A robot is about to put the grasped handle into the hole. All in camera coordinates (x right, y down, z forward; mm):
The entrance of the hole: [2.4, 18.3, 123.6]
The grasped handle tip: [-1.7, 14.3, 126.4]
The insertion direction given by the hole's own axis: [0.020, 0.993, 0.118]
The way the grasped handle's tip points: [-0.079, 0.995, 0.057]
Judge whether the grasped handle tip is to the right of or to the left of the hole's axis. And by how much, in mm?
4.0 mm left
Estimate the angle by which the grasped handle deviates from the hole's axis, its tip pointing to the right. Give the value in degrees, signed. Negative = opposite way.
-6
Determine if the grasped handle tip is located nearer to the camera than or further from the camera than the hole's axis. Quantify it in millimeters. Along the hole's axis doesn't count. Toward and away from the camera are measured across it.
3.3 mm further
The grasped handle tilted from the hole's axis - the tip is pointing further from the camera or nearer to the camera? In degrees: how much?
3 deg nearer
